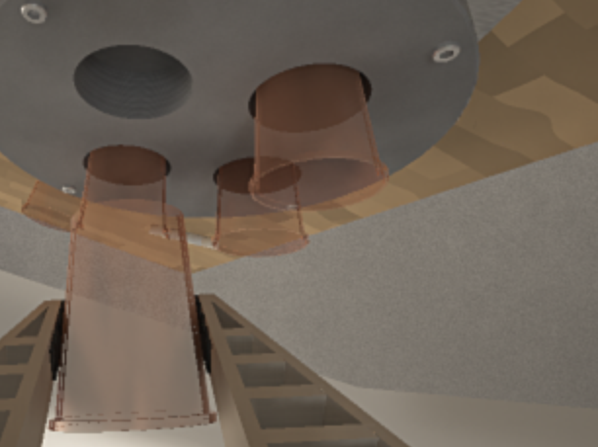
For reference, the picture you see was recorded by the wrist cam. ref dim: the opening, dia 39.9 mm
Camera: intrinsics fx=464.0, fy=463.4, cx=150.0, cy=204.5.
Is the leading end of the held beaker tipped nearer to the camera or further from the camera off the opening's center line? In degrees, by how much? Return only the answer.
0°
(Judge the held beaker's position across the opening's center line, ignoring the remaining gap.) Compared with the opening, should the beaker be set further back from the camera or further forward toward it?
Further back
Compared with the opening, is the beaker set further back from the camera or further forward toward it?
Further forward
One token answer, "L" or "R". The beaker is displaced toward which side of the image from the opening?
R
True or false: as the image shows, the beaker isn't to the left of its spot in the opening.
True
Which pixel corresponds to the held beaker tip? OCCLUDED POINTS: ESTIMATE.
[128, 220]
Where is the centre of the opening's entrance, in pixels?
[133, 86]
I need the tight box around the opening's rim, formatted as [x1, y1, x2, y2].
[73, 44, 193, 119]
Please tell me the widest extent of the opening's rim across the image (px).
120 px
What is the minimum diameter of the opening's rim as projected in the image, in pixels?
74 px
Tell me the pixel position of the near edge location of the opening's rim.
[136, 45]
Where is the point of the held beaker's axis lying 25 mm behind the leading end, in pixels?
[130, 307]
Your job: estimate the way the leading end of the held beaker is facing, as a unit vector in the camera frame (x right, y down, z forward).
[-0.04, -0.93, 0.37]
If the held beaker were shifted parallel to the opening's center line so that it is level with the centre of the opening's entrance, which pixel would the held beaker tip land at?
[137, 82]
